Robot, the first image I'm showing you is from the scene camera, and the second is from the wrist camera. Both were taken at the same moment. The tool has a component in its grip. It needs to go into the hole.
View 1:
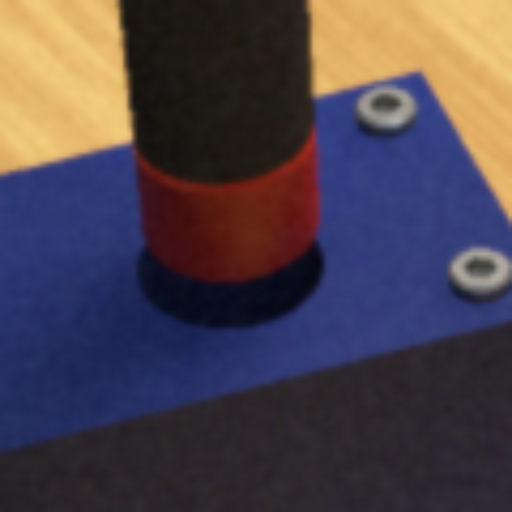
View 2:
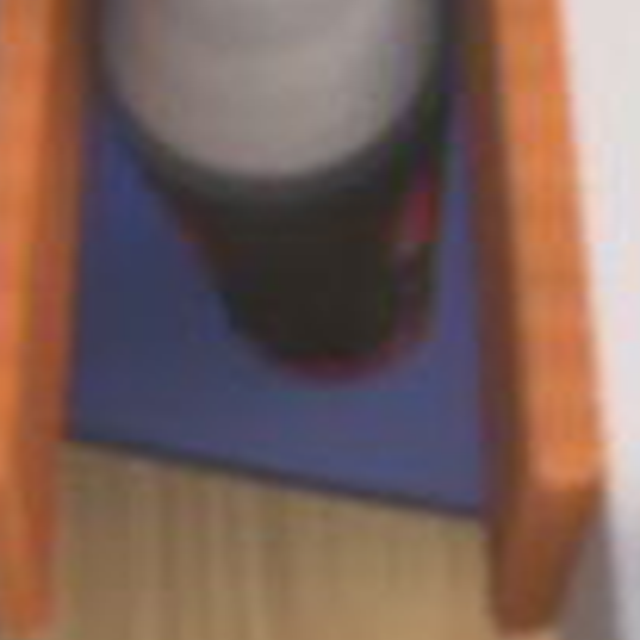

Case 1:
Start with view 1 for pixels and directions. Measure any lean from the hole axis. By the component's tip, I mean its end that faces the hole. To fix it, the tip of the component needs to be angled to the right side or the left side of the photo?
It needs to be angled to the left side.
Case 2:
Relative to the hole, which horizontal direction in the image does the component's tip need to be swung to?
Left
